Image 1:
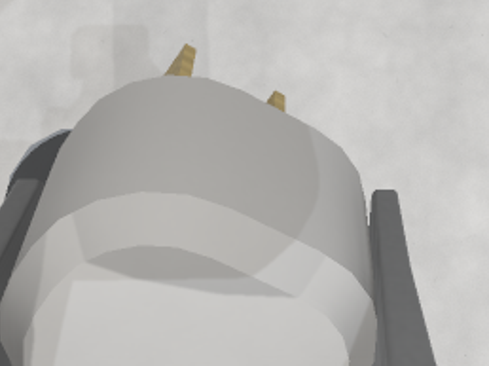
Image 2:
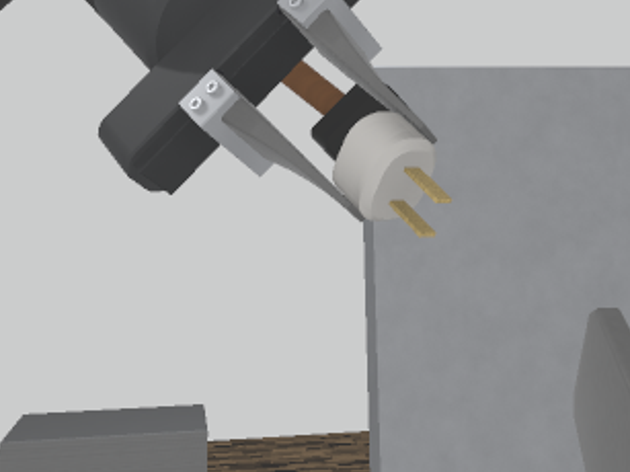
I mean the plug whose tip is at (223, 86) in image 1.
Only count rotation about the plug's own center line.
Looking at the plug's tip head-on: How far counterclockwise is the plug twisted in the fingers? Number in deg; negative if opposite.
31
